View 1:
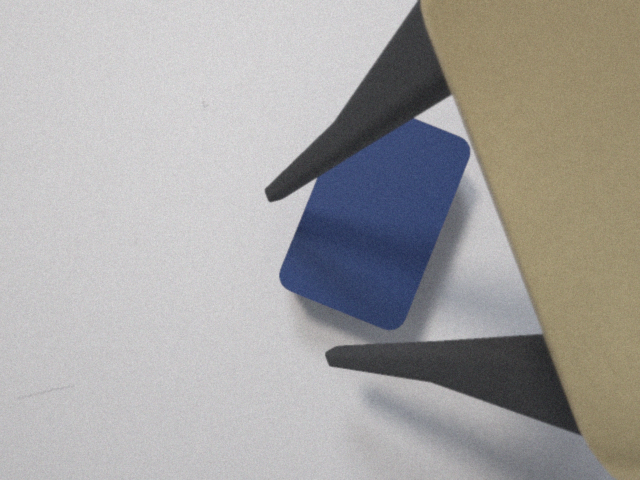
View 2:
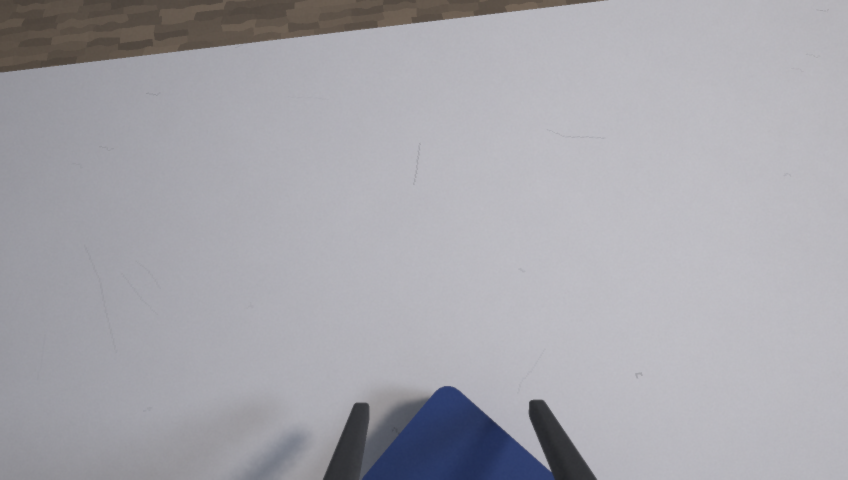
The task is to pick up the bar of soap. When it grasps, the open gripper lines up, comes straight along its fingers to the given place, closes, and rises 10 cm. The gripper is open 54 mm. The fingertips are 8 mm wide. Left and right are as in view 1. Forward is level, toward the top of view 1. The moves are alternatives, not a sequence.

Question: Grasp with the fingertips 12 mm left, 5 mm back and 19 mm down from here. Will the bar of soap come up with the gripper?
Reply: No.

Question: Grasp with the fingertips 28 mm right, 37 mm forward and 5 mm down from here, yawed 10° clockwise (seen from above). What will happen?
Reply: The fingers miss it, and close on air.

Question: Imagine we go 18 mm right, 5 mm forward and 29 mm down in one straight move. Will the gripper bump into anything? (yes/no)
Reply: yes

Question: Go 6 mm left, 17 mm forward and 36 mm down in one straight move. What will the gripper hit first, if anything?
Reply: The bar of soap

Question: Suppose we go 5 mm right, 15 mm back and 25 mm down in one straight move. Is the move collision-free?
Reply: No
